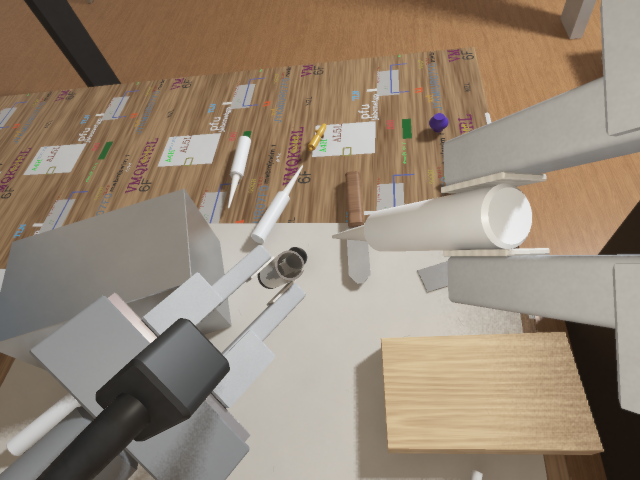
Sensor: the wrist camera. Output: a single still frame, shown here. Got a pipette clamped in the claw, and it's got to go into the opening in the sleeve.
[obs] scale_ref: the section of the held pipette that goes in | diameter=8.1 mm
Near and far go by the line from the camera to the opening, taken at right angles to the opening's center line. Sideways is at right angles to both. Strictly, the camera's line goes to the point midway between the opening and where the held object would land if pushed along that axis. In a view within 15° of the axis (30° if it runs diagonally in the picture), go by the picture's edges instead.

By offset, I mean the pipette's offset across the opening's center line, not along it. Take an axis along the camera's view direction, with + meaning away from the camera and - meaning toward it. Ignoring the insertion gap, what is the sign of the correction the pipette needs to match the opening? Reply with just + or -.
-
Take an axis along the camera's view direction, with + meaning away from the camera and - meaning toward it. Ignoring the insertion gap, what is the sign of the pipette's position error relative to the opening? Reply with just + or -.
+
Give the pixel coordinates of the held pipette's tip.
(333, 236)
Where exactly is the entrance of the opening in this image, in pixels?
(289, 265)
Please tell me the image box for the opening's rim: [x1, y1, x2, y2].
[277, 252, 302, 278]
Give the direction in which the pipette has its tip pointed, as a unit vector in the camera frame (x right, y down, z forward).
[-0.35, 0.04, 0.94]
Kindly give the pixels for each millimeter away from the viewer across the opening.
1.6
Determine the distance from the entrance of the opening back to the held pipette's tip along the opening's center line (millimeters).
69.0
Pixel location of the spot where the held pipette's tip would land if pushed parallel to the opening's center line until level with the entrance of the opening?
(290, 261)
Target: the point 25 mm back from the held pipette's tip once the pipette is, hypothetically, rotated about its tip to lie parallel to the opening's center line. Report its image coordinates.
(357, 222)
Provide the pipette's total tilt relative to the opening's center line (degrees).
10
